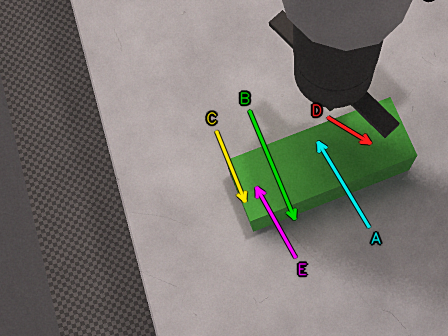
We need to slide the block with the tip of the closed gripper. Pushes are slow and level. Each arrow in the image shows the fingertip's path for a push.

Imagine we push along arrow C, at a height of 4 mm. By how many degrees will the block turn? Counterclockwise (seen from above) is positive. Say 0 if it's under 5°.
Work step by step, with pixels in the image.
The push goes from [216, 131] to [244, 200].
In the image, it goes mostly down.
The center of mass is at [320, 165]. Projected to the push's height, it's at [319, 171].
The push's line passes left of the center of mass.
Pushing down, left of the center of mass, turns it counterclockwise.
Answer: 22
